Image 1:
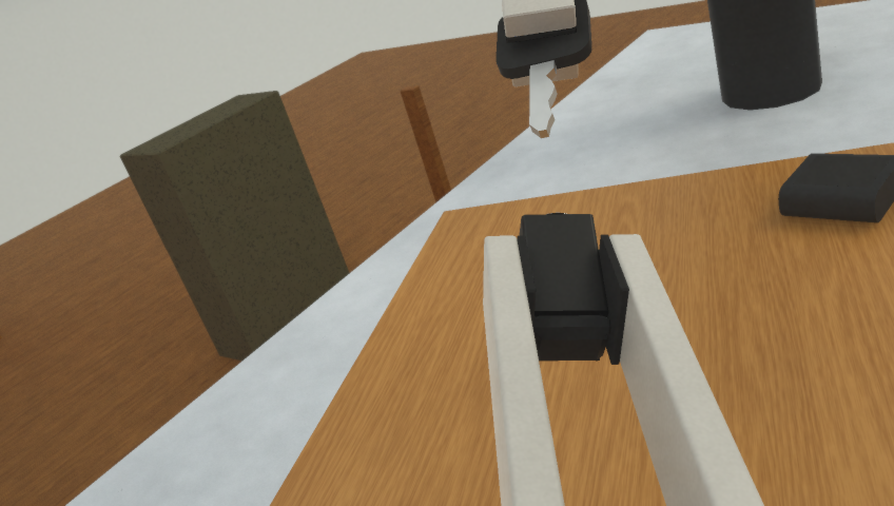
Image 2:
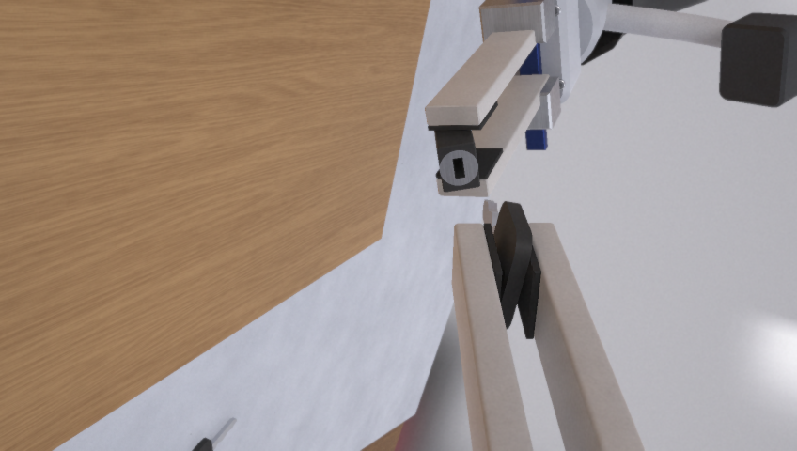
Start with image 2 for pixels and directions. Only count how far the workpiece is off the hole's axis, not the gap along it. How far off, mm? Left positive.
-6.4 mm
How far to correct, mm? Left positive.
6.4 mm
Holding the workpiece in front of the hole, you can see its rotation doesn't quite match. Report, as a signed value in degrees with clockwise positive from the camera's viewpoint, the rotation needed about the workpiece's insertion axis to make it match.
-20 degrees
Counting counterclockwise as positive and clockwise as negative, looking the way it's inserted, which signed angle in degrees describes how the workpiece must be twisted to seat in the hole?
20°
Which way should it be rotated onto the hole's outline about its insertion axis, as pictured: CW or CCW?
CCW
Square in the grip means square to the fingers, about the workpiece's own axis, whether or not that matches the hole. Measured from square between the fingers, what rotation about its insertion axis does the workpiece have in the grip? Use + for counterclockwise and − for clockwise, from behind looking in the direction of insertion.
-10°
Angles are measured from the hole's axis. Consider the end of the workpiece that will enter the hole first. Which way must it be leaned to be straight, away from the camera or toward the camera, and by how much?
Toward the camera, 5°
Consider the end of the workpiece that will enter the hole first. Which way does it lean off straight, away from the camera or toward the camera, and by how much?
Away from the camera, 5°
